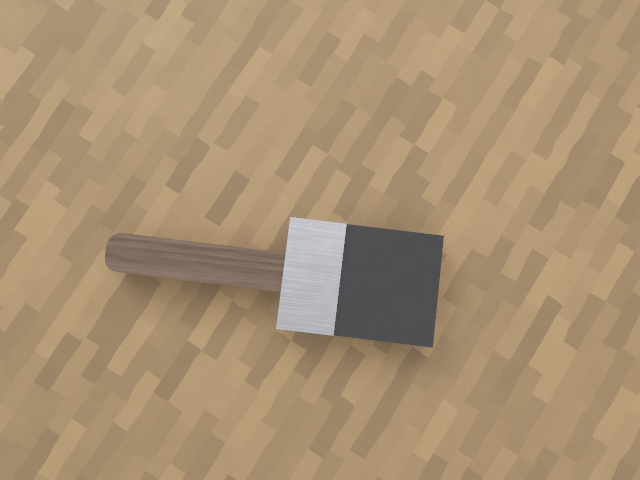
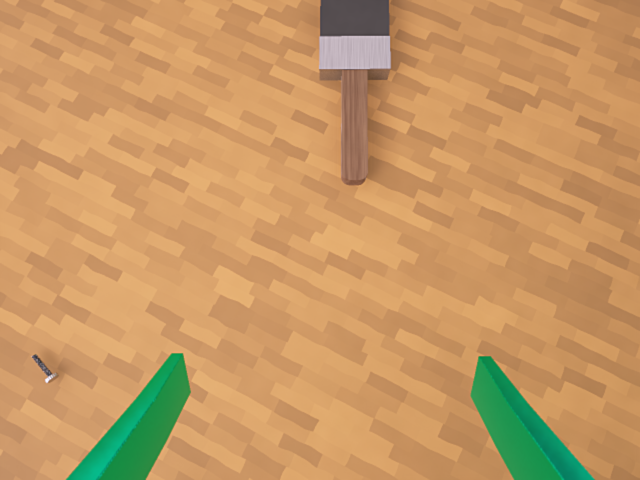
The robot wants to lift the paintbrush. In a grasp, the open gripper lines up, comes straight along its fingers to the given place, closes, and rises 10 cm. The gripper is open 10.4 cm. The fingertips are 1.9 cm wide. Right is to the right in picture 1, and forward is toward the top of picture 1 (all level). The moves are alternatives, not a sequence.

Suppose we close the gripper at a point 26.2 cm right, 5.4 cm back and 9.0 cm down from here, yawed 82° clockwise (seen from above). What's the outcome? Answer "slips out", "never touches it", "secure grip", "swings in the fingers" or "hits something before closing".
hits something before closing

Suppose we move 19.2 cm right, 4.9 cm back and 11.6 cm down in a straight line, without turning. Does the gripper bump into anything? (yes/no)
yes

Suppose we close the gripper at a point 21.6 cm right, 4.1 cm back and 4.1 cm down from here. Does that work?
No

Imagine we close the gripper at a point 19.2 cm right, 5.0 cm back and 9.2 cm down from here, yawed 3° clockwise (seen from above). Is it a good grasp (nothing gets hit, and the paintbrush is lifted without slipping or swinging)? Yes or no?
Yes

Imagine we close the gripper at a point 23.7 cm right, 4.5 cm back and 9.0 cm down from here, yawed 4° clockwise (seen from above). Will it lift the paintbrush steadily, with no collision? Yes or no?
Yes

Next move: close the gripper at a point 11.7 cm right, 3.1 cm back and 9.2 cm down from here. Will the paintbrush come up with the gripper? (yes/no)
yes

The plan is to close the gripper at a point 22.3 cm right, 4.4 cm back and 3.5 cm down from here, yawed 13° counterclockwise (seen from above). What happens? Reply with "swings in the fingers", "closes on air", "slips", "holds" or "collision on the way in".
closes on air

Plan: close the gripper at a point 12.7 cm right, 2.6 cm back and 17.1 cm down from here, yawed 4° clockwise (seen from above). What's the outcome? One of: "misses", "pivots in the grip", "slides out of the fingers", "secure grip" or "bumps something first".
bumps something first

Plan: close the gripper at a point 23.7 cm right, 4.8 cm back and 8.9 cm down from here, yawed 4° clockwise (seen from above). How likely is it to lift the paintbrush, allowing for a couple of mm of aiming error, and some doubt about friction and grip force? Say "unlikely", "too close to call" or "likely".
too close to call
